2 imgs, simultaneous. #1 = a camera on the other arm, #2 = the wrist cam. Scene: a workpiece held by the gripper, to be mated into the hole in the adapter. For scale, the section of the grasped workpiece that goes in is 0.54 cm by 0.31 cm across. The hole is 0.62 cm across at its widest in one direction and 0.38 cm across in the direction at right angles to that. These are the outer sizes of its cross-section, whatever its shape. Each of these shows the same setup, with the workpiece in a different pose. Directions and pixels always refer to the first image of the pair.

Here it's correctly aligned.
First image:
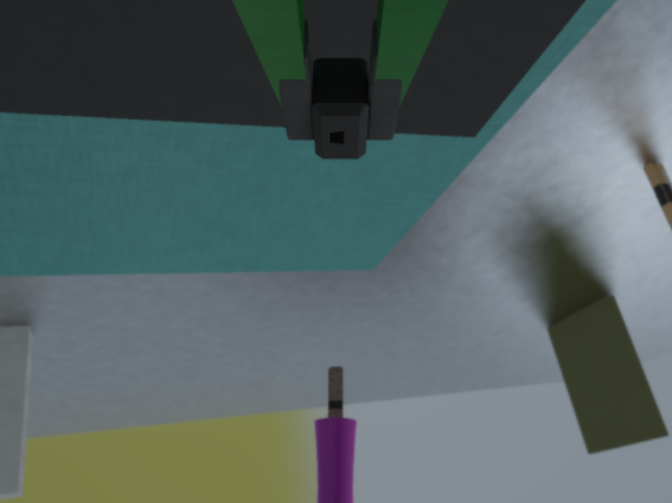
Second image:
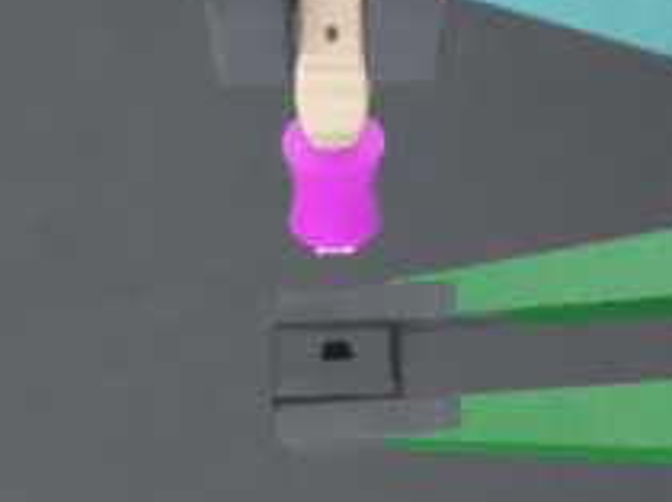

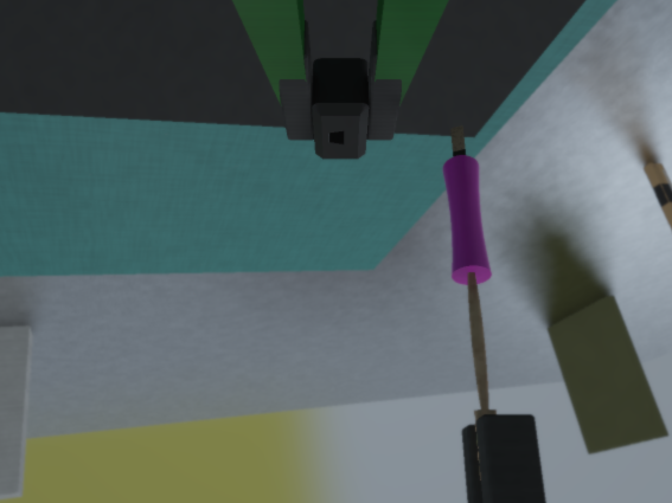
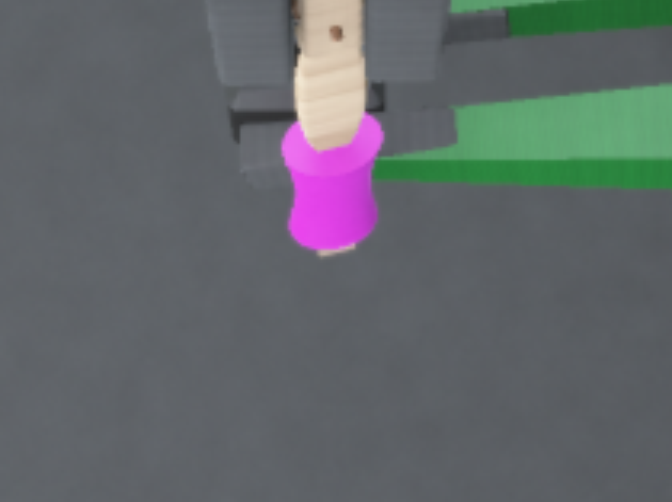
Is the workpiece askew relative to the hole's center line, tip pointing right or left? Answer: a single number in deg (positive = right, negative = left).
0.0

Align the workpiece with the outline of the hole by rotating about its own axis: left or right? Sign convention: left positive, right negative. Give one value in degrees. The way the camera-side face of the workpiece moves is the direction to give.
-13.3
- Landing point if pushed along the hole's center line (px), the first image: (457, 130)

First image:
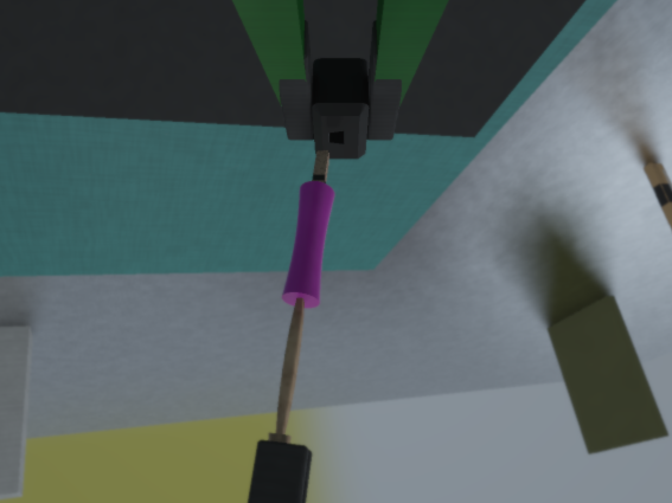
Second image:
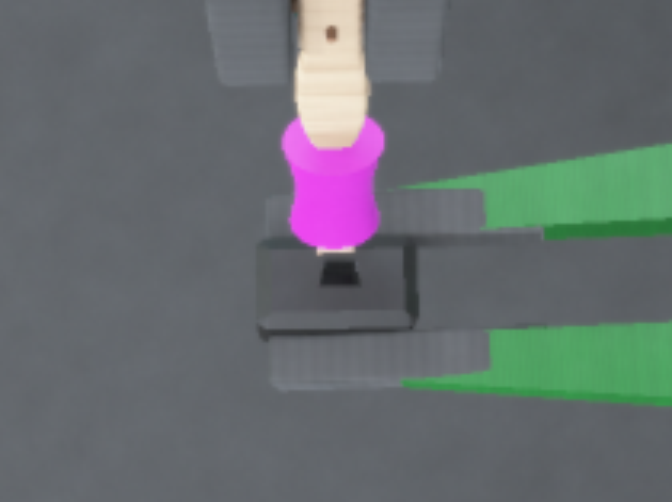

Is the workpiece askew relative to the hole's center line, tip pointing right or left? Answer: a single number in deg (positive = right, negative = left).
6.9

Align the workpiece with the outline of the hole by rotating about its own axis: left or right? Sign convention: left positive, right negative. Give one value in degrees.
0.0

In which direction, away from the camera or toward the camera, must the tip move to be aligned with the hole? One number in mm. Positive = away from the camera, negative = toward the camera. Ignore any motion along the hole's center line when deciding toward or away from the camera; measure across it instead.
-0.9
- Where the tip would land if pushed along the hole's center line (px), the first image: (323, 139)

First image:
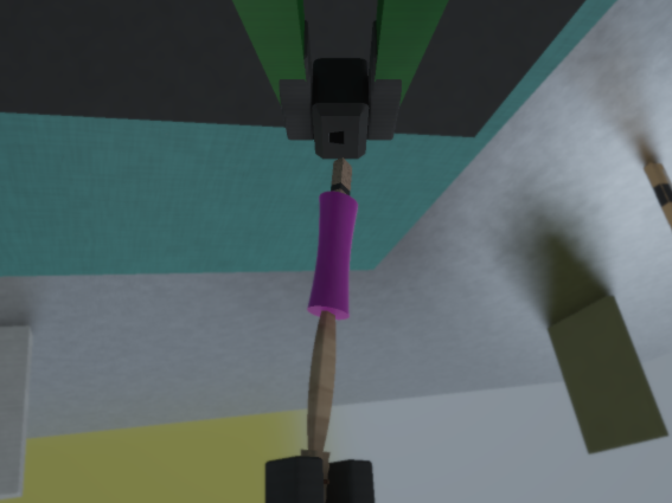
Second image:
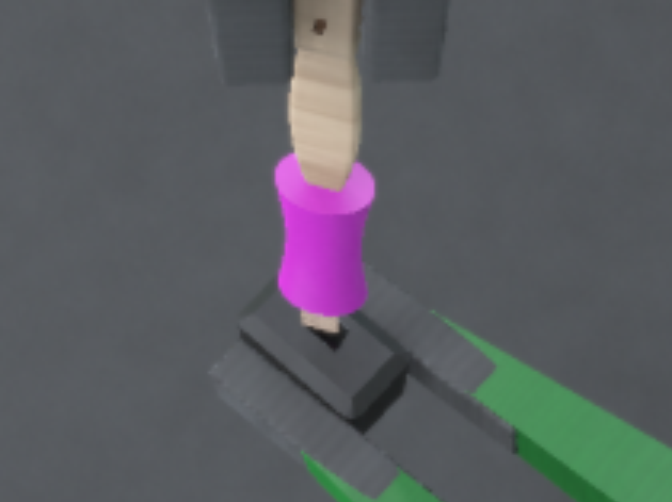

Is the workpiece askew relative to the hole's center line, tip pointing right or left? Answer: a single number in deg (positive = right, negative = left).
4.8

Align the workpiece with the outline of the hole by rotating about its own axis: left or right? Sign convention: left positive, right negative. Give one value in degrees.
-25.7

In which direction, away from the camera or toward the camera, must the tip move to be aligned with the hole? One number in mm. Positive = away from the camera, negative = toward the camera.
0.0
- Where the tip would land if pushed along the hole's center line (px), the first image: (342, 138)

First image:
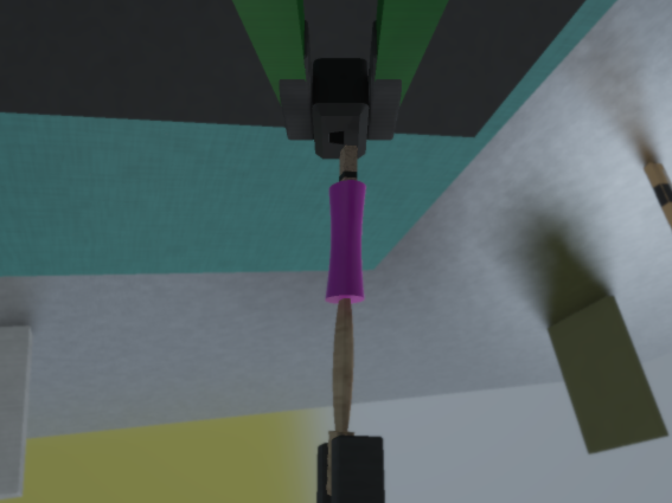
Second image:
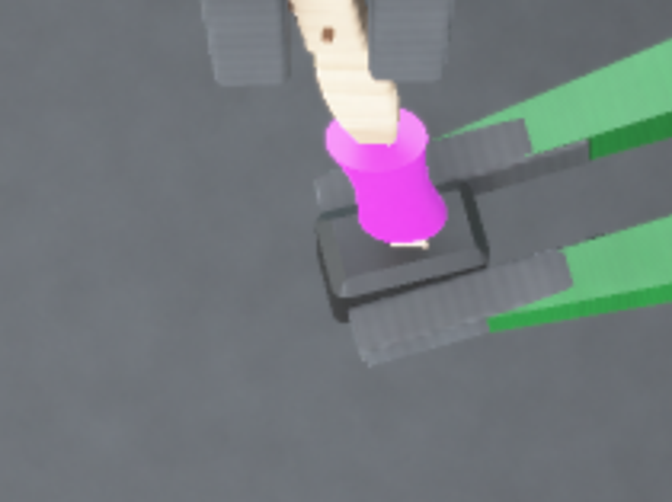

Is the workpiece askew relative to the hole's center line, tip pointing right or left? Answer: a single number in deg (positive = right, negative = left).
1.5

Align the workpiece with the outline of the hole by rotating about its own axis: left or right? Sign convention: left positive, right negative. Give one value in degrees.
19.6

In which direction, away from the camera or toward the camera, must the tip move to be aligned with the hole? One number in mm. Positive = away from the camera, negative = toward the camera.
0.1
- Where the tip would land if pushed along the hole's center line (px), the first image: (348, 137)

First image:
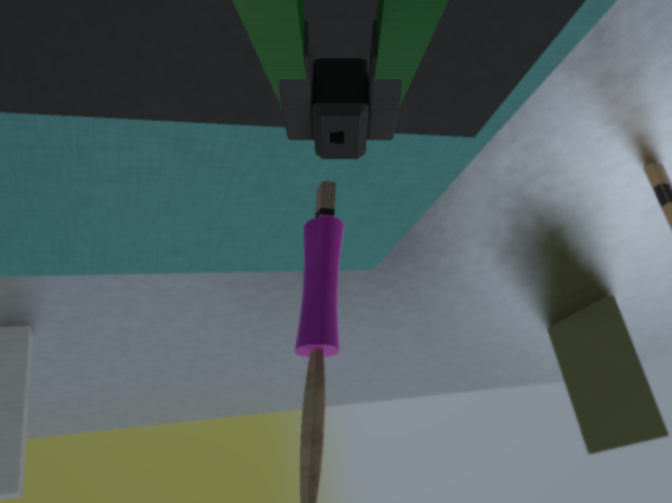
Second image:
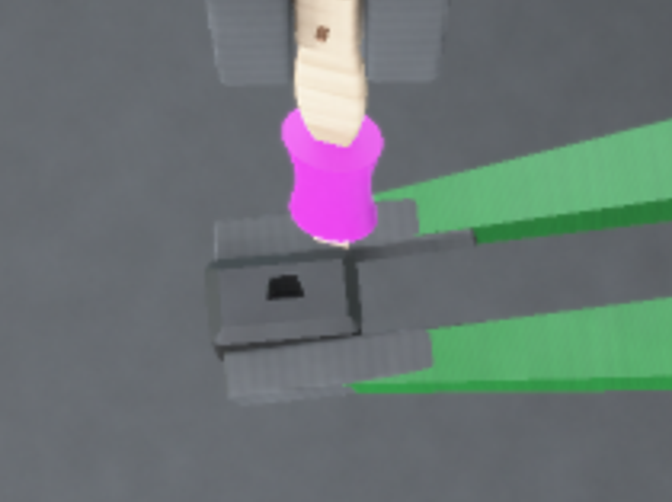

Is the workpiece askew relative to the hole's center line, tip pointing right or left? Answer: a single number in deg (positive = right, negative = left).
2.2

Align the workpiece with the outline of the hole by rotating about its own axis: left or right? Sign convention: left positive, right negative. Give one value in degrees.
20.2

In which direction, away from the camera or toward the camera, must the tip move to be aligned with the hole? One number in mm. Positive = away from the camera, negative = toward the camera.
8.1
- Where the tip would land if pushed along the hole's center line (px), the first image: (326, 119)
